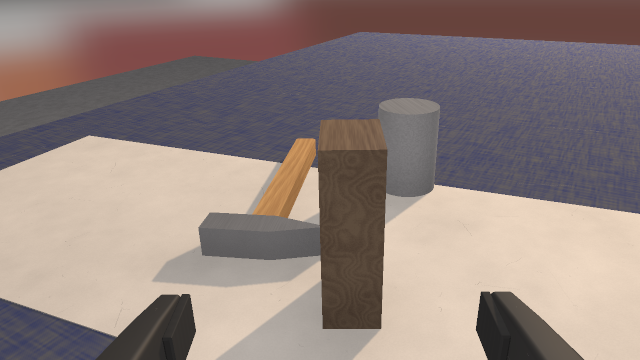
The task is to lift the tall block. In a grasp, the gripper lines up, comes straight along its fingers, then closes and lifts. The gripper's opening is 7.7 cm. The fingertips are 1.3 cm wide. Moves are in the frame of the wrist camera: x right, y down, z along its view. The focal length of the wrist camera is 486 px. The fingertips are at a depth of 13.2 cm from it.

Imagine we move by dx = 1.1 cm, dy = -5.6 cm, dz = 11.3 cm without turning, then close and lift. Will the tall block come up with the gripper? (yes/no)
yes

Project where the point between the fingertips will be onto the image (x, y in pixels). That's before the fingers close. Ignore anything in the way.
(350, 140)

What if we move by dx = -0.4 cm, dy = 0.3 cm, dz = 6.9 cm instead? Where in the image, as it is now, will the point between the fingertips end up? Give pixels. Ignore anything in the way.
(318, 273)

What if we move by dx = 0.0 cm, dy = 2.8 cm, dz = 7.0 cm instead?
(329, 333)

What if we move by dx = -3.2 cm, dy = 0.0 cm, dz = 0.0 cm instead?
(217, 311)
